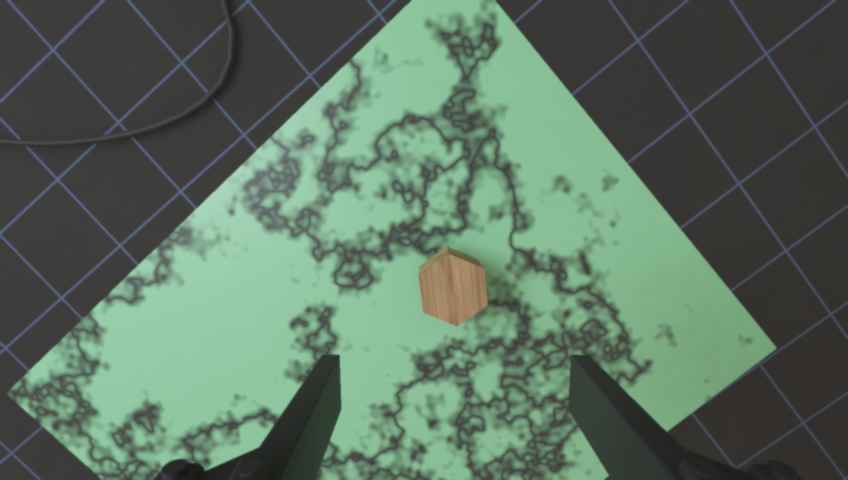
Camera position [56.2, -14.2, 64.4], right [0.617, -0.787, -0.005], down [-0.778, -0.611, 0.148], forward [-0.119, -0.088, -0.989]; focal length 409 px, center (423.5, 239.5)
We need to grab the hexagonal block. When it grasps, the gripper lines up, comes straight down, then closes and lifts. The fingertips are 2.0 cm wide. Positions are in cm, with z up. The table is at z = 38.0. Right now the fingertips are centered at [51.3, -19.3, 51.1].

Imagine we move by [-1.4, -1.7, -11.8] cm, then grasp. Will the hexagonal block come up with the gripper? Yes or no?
No

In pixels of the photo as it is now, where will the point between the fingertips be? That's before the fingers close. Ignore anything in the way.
[449, 323]

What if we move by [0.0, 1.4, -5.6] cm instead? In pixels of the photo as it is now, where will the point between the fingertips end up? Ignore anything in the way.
[424, 308]

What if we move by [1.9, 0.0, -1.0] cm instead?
[484, 331]

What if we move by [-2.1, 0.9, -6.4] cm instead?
[405, 339]

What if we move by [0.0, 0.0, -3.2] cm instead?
[449, 345]

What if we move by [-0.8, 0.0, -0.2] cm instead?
[441, 395]

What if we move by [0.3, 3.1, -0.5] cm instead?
[391, 318]

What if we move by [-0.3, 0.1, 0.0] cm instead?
[446, 388]

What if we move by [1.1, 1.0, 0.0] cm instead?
[451, 341]
